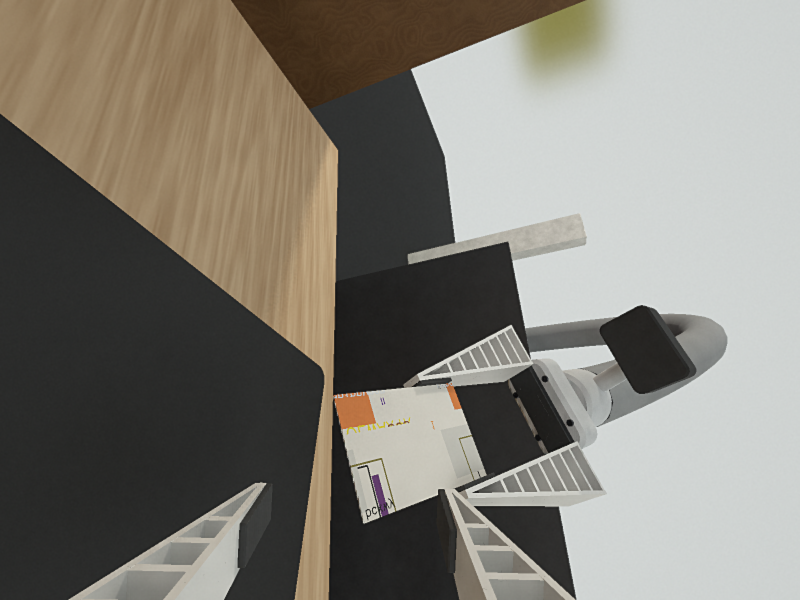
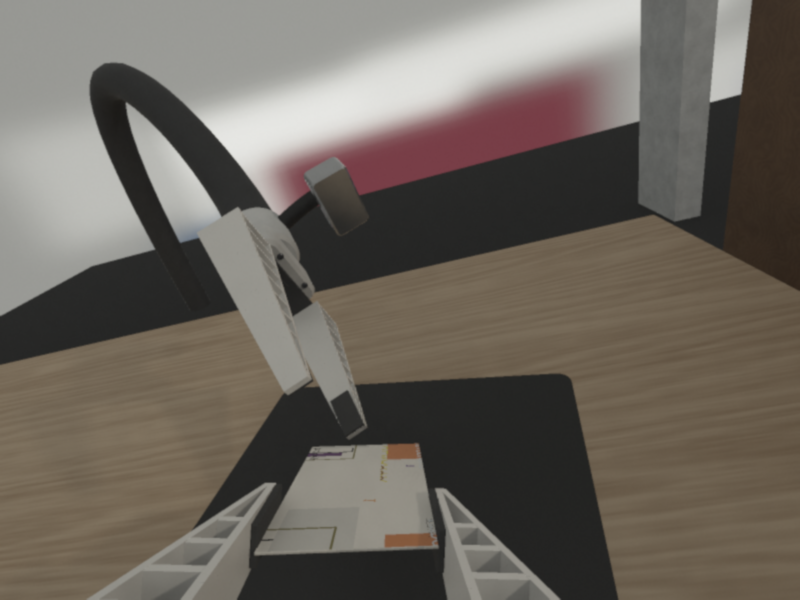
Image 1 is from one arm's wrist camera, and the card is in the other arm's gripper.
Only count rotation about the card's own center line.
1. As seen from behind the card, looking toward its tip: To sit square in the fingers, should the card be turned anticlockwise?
No
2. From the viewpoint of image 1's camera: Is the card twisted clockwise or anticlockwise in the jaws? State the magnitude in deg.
4° clockwise
